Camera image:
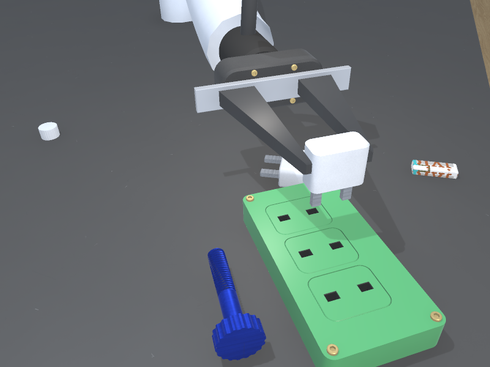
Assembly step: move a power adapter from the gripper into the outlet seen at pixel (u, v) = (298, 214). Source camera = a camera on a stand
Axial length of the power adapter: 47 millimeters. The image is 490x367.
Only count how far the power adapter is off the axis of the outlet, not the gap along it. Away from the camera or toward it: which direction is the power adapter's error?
Toward the camera.
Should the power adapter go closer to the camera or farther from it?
Farther
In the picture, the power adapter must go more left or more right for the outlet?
More left
